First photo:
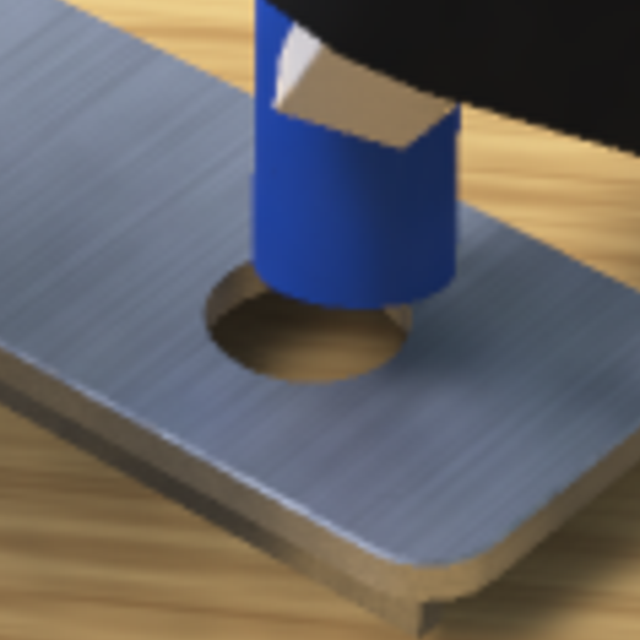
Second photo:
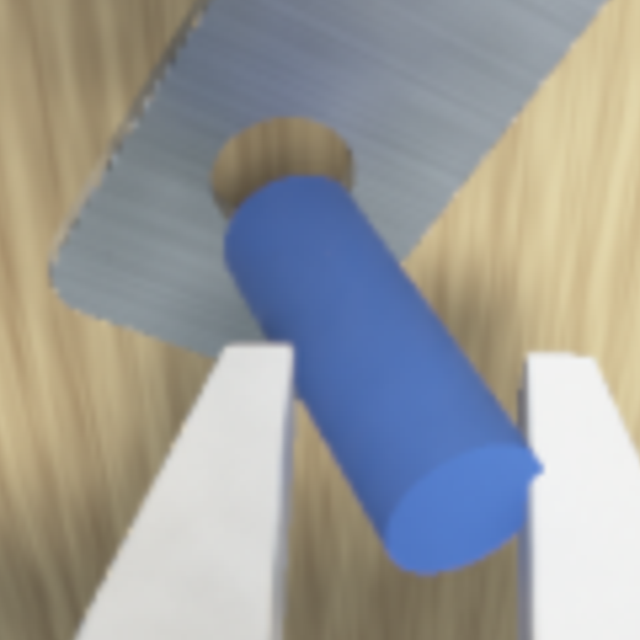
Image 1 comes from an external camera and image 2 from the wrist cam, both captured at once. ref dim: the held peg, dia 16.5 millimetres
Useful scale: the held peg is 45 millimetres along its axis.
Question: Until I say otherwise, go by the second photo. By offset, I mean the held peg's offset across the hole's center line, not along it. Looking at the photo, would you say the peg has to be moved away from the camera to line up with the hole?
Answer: No
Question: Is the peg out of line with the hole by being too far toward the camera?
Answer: No
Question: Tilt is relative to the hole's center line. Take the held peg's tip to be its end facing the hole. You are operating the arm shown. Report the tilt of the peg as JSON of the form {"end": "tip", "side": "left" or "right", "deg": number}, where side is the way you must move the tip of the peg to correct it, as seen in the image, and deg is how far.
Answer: {"end": "tip", "side": "right", "deg": 13.3}
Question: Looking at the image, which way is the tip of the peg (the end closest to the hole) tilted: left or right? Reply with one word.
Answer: left
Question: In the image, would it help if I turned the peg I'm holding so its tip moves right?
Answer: Yes
